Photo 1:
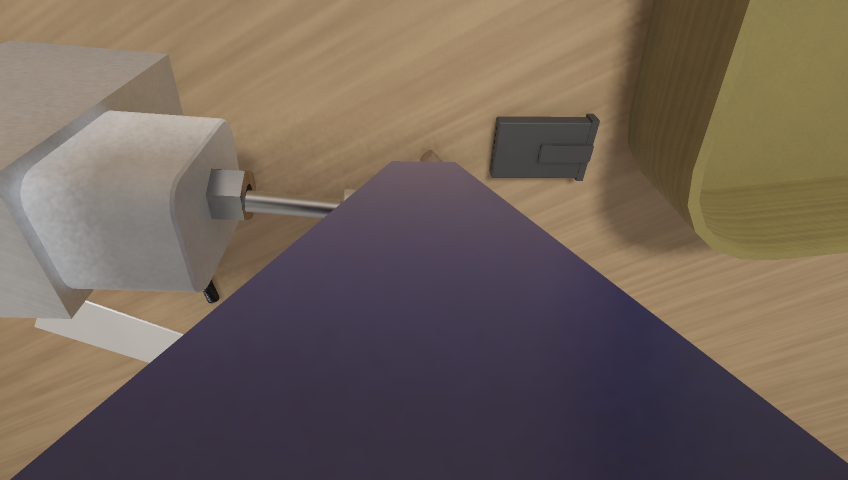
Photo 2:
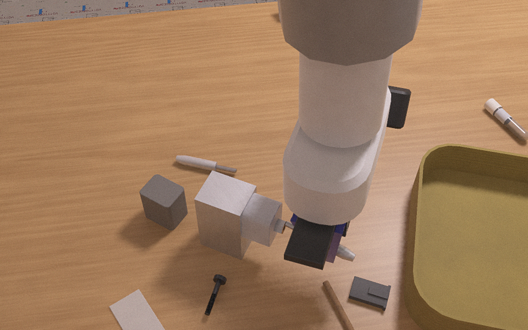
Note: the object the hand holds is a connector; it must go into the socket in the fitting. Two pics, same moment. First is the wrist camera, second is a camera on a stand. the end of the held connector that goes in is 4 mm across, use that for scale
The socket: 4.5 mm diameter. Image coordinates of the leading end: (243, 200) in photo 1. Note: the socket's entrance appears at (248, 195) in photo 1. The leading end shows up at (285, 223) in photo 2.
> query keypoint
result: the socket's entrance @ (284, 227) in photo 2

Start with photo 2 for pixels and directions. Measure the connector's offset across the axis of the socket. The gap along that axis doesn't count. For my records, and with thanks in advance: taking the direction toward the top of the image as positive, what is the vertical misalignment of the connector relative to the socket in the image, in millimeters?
+3.4 mm
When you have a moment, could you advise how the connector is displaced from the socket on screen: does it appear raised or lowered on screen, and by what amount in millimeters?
Raised, 3.4 mm
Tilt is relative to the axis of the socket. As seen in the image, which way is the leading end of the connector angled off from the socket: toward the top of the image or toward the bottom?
top
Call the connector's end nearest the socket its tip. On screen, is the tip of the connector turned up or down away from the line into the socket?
up
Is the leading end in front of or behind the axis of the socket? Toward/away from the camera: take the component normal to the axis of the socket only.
In front
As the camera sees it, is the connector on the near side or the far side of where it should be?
the near side
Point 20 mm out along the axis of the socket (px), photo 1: (353, 201)
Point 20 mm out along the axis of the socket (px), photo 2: (310, 237)
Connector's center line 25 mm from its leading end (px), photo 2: (317, 239)
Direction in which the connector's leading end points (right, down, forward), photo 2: [-0.87, -0.42, 0.25]
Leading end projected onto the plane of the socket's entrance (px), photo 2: (285, 222)
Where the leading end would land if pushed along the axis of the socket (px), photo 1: (241, 200)
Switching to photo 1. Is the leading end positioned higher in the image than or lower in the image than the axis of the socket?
Lower
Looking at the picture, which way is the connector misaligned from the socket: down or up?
Down
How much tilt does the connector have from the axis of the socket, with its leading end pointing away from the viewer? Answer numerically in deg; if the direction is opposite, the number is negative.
-6
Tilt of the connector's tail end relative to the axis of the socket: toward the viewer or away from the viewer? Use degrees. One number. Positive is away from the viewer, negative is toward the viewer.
6
